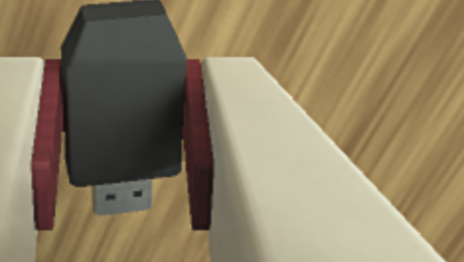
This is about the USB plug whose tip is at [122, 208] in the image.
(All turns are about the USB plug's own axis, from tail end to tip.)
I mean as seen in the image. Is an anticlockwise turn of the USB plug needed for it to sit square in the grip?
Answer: No
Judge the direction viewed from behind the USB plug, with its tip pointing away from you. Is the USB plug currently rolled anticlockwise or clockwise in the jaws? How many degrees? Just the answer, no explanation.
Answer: 10 deg anticlockwise
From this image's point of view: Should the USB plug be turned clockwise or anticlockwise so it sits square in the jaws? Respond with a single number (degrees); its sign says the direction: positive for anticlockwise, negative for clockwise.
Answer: -10
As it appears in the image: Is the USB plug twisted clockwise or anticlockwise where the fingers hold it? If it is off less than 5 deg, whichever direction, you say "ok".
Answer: Anticlockwise
